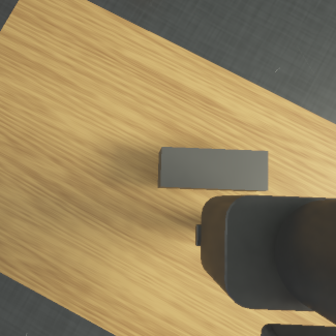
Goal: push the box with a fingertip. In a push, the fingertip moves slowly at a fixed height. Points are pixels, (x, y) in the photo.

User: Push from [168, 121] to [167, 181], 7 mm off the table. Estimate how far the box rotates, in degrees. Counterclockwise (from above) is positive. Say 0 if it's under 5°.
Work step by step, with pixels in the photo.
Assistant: In the photo, it goes mostly down.
The center of mass is at [209, 170].
The push's line passes left of the center of mass.
Pushing down, left of the center of mass, turns it counterclockwise.
Answer: 38
